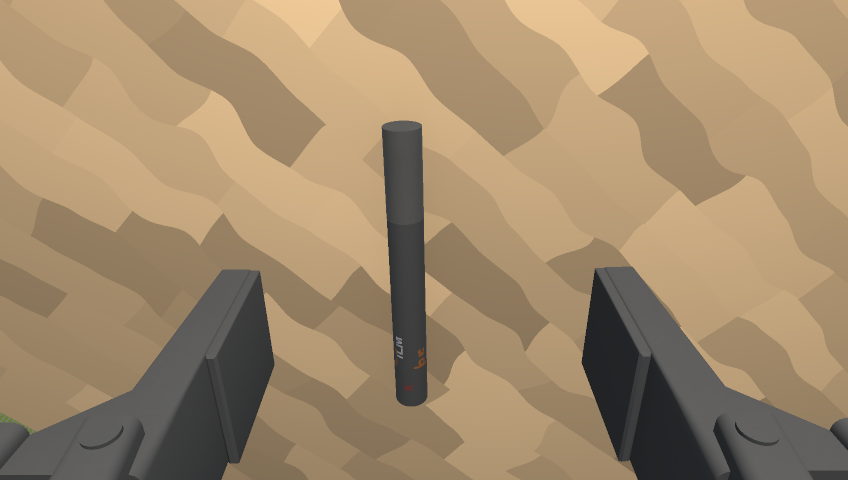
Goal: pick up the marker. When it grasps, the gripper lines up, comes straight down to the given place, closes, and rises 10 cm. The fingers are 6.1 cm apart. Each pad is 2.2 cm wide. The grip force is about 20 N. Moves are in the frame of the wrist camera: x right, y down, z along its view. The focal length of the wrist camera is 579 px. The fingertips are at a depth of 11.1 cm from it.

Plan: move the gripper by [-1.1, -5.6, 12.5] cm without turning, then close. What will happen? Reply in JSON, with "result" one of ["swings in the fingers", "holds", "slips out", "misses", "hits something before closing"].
{"result": "holds"}

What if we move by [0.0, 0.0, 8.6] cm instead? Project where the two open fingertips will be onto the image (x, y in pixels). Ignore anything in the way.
[336, 284] and [515, 283]

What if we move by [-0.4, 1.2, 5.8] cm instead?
[308, 333] and [518, 331]
